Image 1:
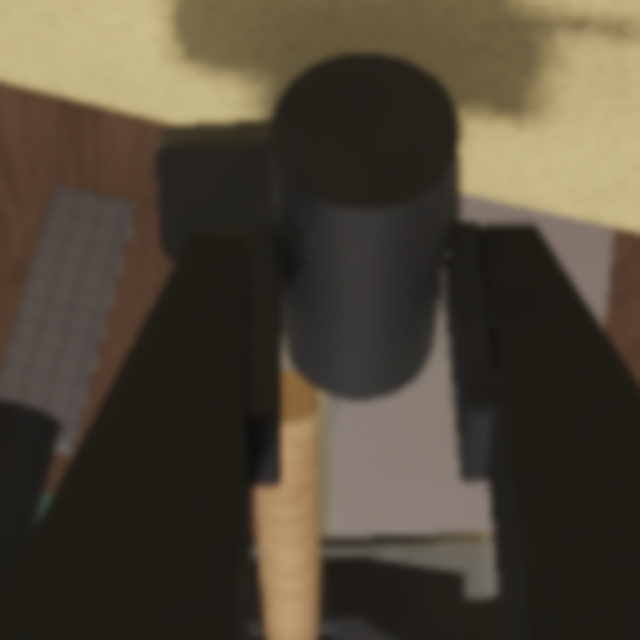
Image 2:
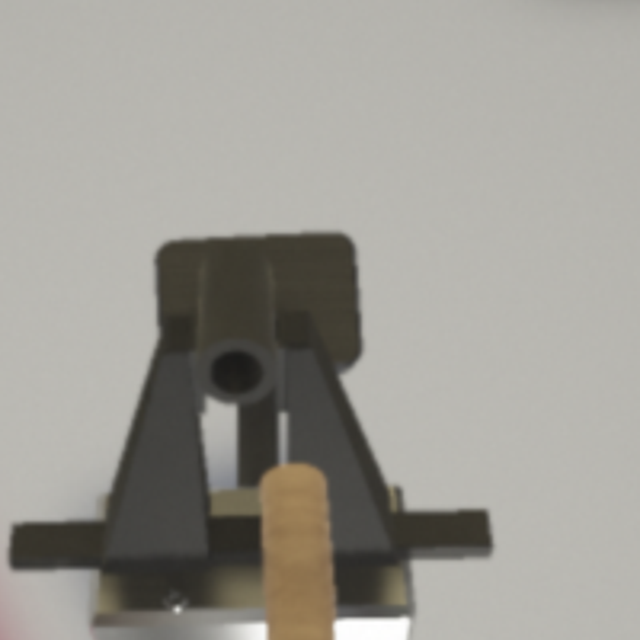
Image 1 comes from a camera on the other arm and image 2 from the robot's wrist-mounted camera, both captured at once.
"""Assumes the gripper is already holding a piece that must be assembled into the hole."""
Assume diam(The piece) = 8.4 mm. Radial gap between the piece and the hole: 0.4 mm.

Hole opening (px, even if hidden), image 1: (359, 332)
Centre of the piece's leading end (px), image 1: (283, 395)
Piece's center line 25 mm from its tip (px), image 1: (287, 502)
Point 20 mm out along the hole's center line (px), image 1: (356, 417)
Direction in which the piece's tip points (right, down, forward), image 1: [-0.02, -0.79, -0.61]
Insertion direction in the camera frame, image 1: [-0.03, -0.66, -0.75]
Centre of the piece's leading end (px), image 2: (293, 481)
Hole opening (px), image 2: (236, 372)
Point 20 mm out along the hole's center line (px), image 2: (236, 447)
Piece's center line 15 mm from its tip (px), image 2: (298, 579)
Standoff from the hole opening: 0.0438 m
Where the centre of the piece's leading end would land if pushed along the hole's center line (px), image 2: (282, 304)
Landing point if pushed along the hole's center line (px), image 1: (271, 210)
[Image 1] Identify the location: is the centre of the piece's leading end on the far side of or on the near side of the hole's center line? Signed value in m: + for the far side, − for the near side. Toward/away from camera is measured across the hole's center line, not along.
+0.0133
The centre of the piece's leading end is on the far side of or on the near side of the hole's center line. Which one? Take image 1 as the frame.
Far side
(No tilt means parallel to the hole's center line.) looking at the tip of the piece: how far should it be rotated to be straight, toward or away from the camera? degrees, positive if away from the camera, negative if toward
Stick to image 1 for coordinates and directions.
-11.6°
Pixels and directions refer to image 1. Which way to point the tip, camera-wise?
Toward the camera.
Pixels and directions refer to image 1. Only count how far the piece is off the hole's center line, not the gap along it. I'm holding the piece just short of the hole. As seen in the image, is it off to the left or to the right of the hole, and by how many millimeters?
To the left, 8.0 mm
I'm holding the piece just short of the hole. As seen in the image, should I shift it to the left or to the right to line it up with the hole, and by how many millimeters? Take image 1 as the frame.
To the right, 8.0 mm
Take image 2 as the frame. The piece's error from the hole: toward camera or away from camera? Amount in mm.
Toward camera, 13.3 mm.
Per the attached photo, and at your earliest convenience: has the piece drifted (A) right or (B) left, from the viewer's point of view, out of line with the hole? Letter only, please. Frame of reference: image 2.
A
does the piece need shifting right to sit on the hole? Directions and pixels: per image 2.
no
